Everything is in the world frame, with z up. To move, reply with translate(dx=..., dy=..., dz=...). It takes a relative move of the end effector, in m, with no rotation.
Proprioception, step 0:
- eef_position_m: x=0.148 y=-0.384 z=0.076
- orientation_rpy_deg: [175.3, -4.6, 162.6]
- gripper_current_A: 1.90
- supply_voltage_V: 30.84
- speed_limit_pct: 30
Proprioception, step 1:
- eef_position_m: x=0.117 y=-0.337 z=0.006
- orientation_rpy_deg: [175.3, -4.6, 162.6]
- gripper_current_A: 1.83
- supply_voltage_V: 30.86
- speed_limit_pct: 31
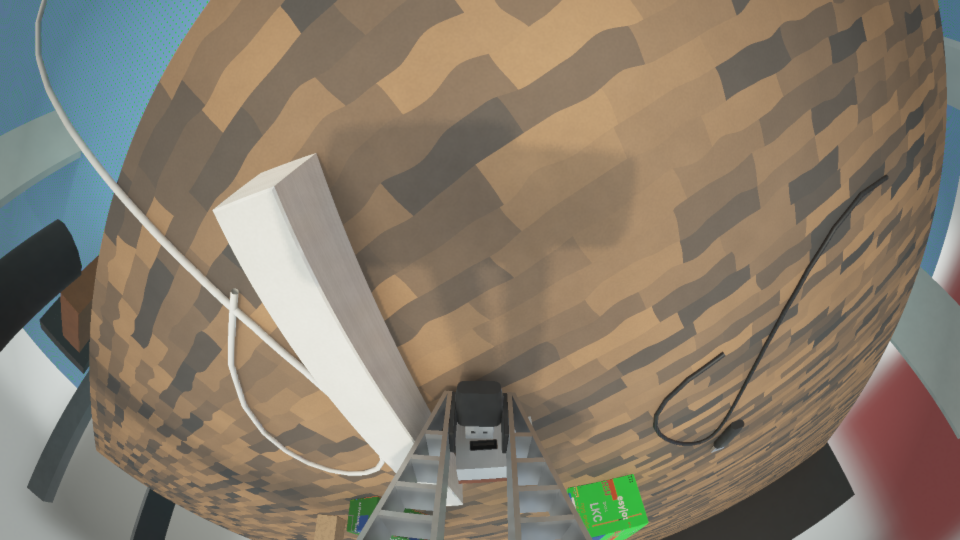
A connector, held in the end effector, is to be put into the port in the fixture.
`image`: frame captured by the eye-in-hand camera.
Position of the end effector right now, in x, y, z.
x=0.117 y=-0.337 z=0.006
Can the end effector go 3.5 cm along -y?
translate(dx=0.000, dy=-0.035, dz=0.000)
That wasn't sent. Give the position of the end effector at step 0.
x=0.148 y=-0.384 z=0.076
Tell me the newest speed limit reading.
31%
